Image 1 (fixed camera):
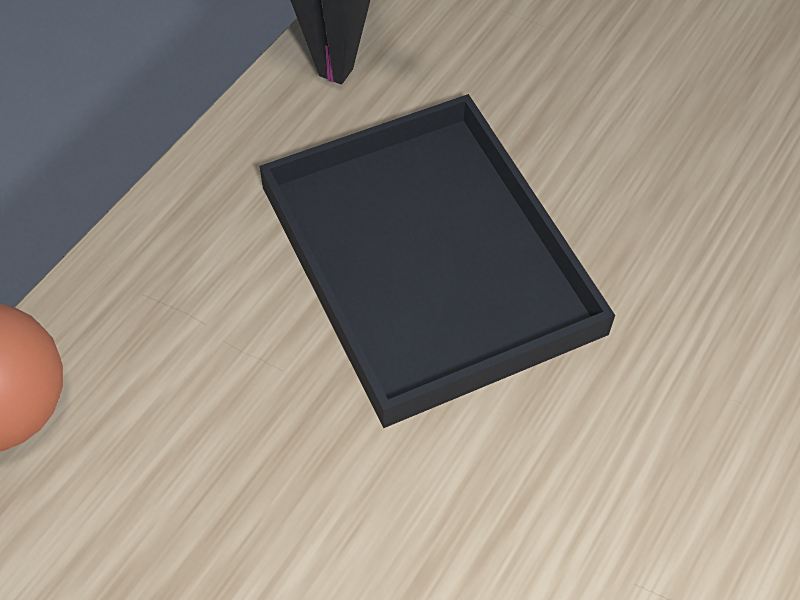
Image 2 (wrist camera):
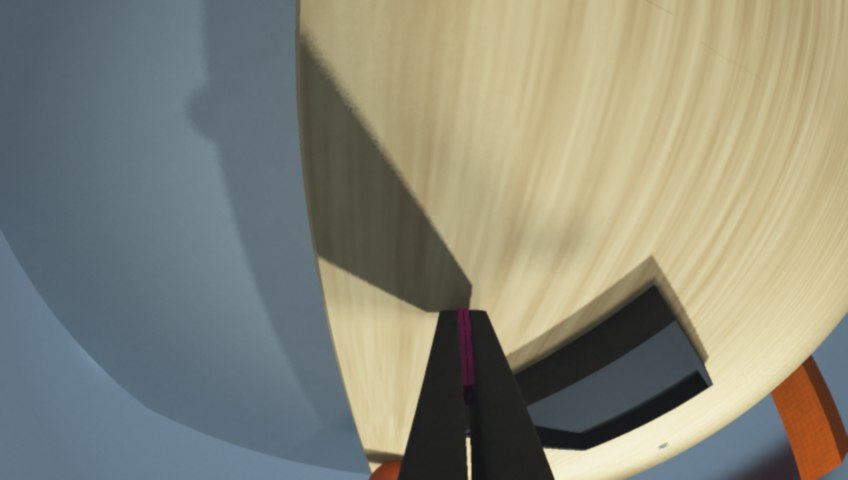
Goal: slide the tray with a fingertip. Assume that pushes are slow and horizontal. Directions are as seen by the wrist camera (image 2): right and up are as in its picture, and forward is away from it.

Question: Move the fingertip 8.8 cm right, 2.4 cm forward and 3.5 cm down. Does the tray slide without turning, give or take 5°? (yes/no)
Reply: no

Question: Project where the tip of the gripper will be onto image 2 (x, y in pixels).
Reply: [624, 364]

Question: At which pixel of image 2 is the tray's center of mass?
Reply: [608, 396]
